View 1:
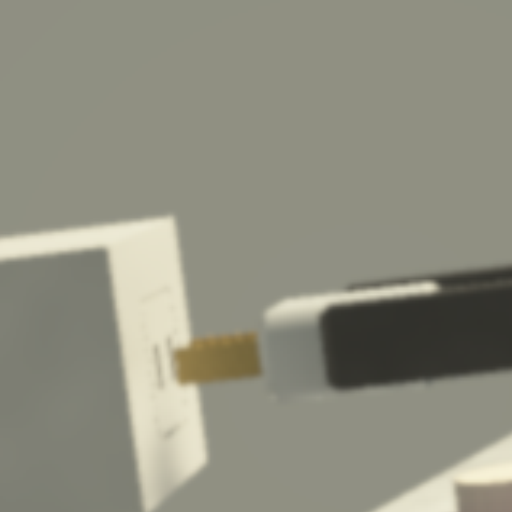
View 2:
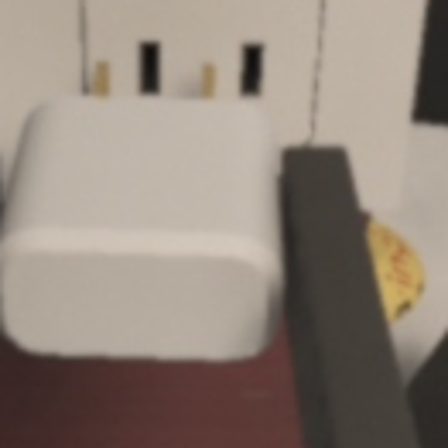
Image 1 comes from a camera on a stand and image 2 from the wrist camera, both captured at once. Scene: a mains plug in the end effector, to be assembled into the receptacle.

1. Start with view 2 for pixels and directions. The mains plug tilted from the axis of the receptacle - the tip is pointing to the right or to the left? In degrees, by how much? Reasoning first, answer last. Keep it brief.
Tip at (155, 84)
30 mm back along its center line: (142, 225)
If it were straight, that would be at (152, 225)
The difference has a component of 10.4 px to the left
At about 9.7 px/mm, that's 10.4 / 9.7 = 1.1 mm
Its rear end leans asin(1.1 / 30) = 2° that way, so its tip points to the right
Answer: right, 2°
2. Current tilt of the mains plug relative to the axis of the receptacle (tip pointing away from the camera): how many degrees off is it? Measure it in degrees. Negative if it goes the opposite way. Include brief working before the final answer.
If it were straight, the mains plug would be seen about 29° from end-on
It's seen about 29° from end-on
Its rear end leans 29 - 29 = 0°
Answer: 0
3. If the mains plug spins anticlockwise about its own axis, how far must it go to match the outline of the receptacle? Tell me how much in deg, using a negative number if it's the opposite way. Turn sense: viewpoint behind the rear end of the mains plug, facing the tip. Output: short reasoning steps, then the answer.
Across its tip, its midline runs from (97, 82) to (214, 85)
Matched to the receptacle, that would run from (97, 82) to (214, 85)
So it's rolled about 0°
Answer: 0
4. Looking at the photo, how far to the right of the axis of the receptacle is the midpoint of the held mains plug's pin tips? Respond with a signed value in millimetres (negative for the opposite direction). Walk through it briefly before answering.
Tip at (155, 84), receptacle at (200, 69)
Gap along the axis ≈ 4.1 mm
Pushed straight in, it lands at (156, 67)
Its miss has a component of 44.2 px to the left
Scale that way ≈ 8.08 px/mm
Offset = 44.2 / 8.08 = 5.5 mm
Answer: -5.5
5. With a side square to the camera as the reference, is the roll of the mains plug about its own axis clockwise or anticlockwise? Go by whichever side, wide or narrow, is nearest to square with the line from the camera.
anticlockwise
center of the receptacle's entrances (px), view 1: (165, 362)
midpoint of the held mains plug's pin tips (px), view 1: (183, 362)
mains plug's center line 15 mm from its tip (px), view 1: (271, 352)
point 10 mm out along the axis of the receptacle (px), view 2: (201, 110)
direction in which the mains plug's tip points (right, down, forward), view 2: [0.05, -0.57, 0.82]
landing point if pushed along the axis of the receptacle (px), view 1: (159, 365)
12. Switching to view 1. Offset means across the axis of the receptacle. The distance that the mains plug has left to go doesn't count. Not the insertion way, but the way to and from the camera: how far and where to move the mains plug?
5.5 mm farther from the camera
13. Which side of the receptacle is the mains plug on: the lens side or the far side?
the lens side
